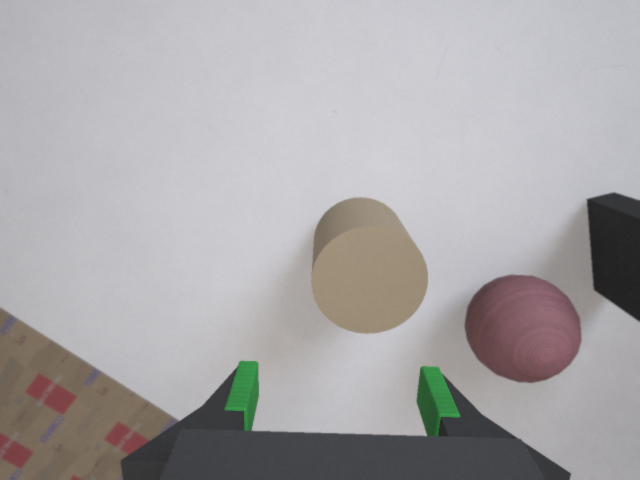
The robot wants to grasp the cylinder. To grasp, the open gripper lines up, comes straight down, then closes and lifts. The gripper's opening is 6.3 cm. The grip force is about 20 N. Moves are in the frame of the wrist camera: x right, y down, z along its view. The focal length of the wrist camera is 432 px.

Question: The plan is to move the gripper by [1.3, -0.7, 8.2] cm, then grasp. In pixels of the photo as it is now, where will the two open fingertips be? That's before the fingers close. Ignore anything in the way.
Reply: [301, 322] and [409, 326]

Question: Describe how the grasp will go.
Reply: A finger catches its edge, and pushes it aside.
